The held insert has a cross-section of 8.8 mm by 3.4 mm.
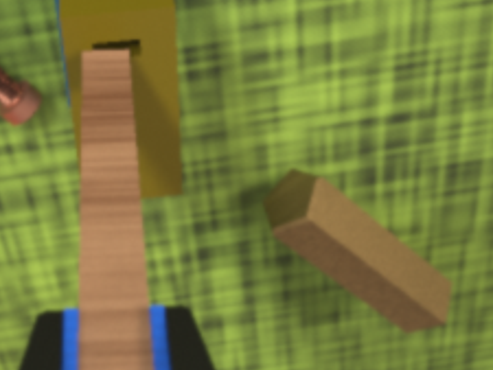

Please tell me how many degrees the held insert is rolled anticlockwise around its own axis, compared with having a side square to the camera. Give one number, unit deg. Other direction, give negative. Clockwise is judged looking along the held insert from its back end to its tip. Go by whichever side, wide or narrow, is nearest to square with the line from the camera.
0
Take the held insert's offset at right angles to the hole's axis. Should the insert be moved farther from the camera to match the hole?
No
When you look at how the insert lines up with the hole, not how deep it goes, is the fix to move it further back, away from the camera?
No
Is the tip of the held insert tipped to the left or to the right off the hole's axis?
Right
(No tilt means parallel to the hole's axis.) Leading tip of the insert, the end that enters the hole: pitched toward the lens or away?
Away
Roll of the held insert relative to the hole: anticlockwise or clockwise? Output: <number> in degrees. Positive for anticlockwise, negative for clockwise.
-3
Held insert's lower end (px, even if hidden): [105, 56]
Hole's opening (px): [116, 49]
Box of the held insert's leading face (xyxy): [84, 50, 126, 63]
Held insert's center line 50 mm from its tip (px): [112, 249]
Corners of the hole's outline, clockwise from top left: [91, 43], [140, 39], [141, 55], [93, 60]
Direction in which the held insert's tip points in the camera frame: [-0.03, -0.51, 0.86]
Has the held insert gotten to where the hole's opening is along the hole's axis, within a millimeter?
Yes
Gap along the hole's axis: 0.3 mm
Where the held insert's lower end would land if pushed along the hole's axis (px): [105, 55]
